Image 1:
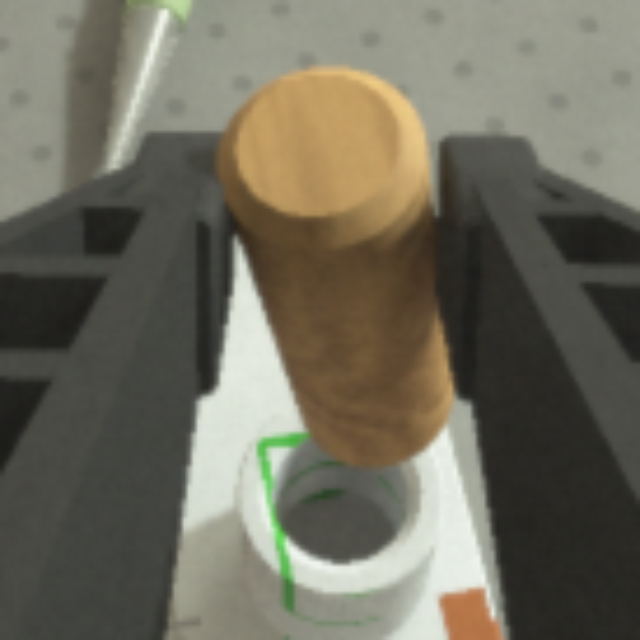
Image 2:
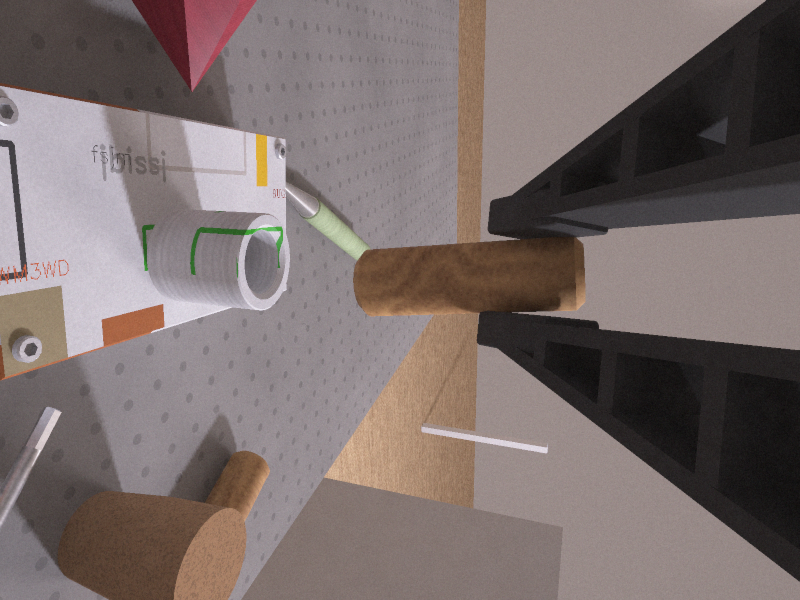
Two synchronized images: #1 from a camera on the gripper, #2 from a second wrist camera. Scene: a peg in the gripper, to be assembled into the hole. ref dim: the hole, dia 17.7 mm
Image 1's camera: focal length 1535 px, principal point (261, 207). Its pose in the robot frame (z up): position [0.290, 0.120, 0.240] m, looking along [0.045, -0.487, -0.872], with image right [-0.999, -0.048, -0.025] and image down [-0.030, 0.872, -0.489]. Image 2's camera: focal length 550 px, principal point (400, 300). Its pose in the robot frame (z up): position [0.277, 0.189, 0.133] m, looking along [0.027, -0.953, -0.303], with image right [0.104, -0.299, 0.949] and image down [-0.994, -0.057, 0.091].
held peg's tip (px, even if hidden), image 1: (376, 399)
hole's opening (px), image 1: (340, 492)
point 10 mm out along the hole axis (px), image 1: (342, 465)
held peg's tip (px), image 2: (363, 283)
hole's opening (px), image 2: (266, 262)
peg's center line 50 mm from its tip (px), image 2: (562, 273)
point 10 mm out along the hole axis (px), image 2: (298, 264)
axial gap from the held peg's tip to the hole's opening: 28.7 mm
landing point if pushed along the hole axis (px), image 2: (266, 274)
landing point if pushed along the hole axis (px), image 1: (367, 485)

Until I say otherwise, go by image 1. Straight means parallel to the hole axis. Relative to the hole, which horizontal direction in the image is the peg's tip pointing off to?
Right

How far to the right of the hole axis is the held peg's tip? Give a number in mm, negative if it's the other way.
3.3

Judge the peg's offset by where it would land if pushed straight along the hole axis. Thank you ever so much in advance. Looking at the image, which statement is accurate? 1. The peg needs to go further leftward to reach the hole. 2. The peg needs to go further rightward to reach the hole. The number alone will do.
1

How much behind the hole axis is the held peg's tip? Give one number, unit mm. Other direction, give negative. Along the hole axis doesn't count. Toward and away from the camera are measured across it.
1.3

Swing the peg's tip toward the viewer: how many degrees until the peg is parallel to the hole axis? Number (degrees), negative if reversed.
1

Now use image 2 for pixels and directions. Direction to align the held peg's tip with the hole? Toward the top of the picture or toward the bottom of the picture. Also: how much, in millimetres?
up, 3.4 mm

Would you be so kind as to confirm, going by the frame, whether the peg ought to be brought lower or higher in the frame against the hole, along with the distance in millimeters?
Higher, 3.4 mm

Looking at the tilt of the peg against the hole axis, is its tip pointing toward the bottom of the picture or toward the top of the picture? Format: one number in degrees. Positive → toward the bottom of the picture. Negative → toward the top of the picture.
7
